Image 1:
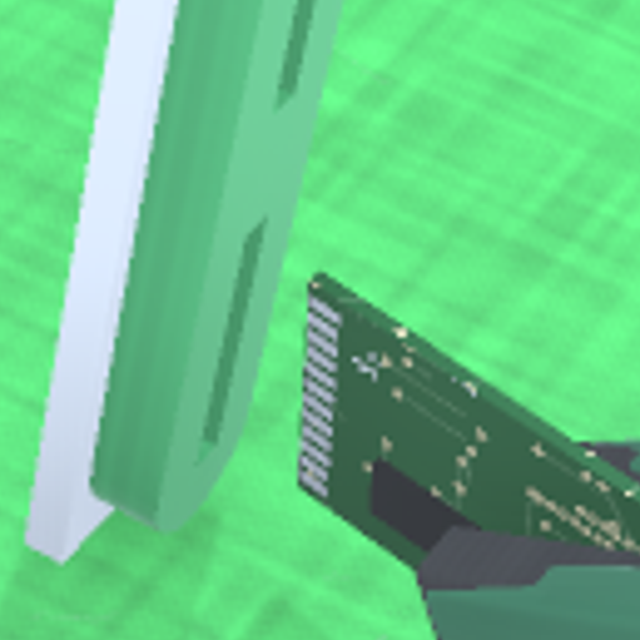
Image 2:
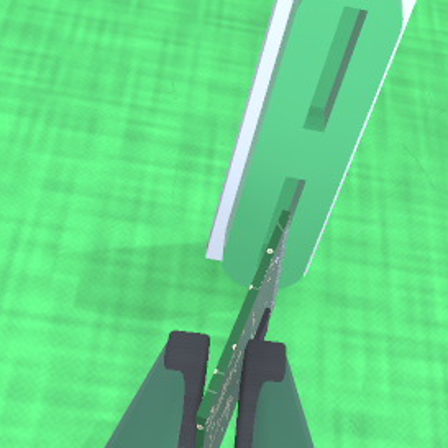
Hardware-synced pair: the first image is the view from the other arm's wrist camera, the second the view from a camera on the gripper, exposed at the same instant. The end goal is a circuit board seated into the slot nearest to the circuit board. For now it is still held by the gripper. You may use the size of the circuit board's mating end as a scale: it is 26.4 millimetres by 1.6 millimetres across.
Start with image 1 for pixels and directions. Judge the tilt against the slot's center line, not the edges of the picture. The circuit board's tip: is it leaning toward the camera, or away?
away

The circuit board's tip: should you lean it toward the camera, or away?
toward

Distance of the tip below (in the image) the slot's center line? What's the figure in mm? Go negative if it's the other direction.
-0.2

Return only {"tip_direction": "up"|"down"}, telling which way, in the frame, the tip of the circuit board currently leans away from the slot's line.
{"tip_direction": "up"}

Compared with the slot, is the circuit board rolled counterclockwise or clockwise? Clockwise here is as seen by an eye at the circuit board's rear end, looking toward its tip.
Counterclockwise

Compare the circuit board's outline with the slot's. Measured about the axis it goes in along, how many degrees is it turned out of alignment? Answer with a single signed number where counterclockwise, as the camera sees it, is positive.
+6.6 degrees
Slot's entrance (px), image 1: (230, 344)
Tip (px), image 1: (307, 380)
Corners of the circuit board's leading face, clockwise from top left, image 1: (307, 278), (320, 269), (307, 477), (295, 485)
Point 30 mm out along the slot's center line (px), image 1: (518, 490)
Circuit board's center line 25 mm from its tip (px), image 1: (513, 524)
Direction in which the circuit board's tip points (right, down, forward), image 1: [-0.65, -0.56, 0.52]
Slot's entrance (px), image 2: (279, 225)
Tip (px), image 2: (278, 259)
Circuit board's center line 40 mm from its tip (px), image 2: (205, 440)
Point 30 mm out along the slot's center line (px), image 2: (269, 364)
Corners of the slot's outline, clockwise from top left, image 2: (286, 176), (306, 180), (273, 269), (255, 266)
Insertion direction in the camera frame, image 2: [0.05, -0.67, 0.74]
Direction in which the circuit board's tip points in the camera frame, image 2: [0.28, -0.54, 0.79]
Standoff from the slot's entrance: 8.0 mm
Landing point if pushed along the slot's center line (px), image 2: (281, 225)
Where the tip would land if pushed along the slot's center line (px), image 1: (232, 342)

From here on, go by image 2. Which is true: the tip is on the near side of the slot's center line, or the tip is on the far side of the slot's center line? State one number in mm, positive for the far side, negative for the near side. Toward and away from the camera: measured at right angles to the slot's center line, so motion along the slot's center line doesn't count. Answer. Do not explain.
0.0
